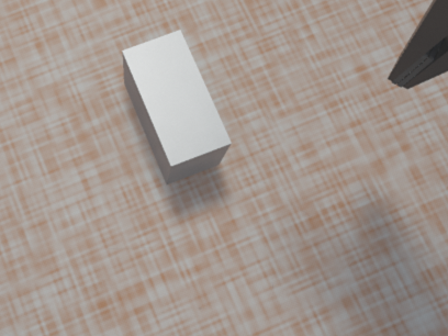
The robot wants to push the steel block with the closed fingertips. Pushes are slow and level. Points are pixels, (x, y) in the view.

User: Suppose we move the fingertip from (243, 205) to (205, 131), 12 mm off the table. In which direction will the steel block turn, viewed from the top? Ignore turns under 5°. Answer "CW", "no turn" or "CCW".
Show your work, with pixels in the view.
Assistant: In the view, it goes mostly up.
The center of mass is at (173, 110). Projected to the push's height, it's at (172, 114).
The push's line passes right of the center of mass.
Pushing up, right of the center of mass, turns it counterclockwise.
Answer: CCW
